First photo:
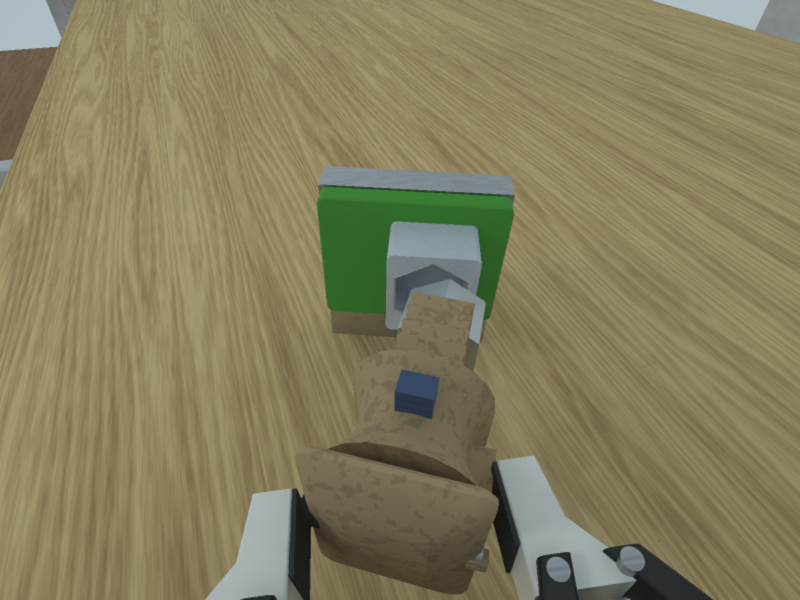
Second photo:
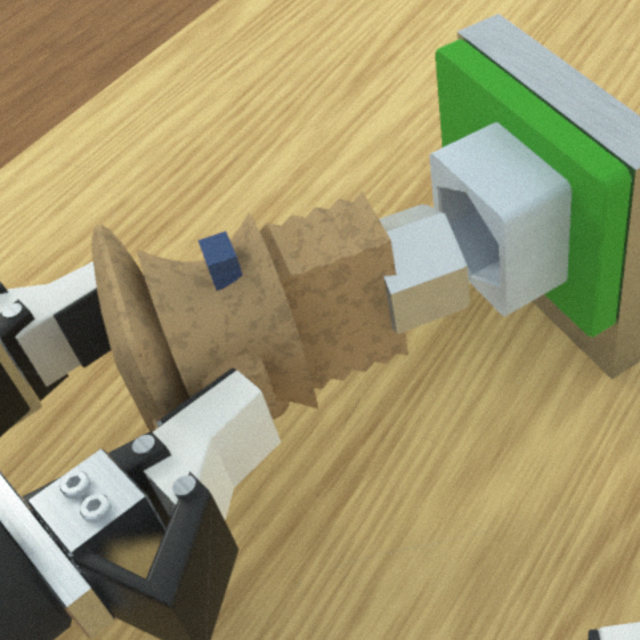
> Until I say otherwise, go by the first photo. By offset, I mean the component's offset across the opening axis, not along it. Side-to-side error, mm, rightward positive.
5.9 mm
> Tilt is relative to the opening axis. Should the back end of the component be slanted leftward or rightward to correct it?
It should be slanted rightward.
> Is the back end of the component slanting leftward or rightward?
It slants leftward.
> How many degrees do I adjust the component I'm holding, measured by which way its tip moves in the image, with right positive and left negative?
-11°
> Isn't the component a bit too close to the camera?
Yes
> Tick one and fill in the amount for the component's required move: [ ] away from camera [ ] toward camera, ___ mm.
Away from camera, 3.5 mm
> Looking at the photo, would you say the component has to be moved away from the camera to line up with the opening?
Yes
